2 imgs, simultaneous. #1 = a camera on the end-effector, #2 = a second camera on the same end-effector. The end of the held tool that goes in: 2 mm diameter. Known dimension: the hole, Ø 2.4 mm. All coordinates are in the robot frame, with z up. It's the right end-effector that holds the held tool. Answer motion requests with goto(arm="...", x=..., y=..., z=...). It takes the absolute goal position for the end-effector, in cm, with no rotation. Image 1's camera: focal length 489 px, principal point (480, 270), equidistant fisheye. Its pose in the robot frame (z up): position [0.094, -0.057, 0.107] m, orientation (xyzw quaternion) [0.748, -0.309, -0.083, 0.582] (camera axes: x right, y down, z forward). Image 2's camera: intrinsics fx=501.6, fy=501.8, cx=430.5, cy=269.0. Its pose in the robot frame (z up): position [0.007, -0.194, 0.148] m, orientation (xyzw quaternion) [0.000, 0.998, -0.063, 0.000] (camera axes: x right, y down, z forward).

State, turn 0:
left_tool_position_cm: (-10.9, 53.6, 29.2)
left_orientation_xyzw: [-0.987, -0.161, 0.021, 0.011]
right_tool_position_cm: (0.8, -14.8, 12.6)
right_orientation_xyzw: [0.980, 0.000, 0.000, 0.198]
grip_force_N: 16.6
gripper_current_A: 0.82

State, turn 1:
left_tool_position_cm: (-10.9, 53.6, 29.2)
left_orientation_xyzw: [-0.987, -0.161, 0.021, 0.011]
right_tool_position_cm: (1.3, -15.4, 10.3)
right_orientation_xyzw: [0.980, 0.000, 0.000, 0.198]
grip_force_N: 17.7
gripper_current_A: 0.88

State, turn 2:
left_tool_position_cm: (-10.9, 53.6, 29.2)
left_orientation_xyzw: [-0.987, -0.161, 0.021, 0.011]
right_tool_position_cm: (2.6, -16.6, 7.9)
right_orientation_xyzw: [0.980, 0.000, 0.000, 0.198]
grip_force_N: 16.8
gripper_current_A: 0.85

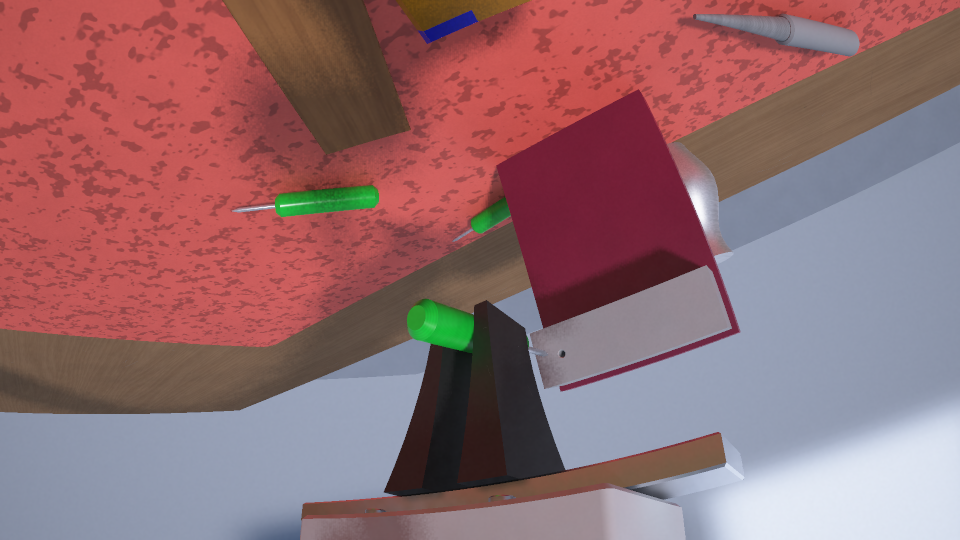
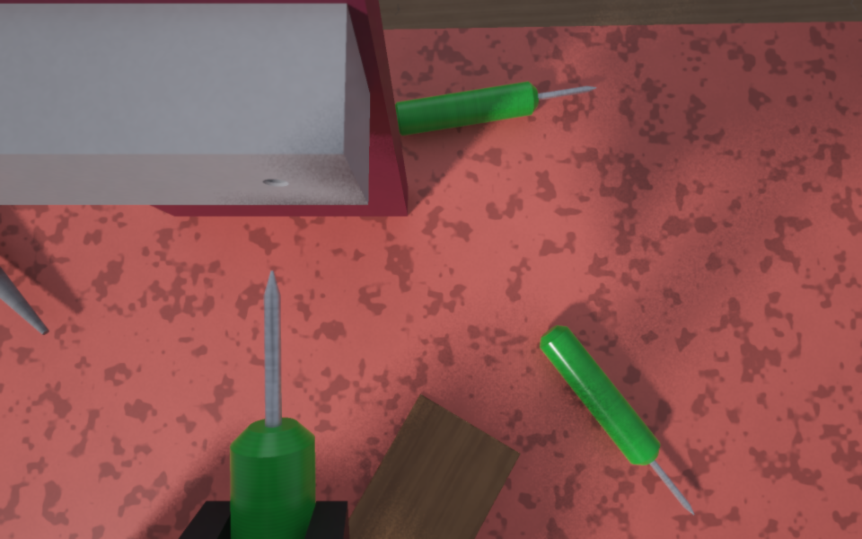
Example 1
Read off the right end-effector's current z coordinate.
7.9 cm
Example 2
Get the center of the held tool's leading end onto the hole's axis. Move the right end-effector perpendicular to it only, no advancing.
goto(arm="right", x=2.6, y=-16.6, z=7.9)
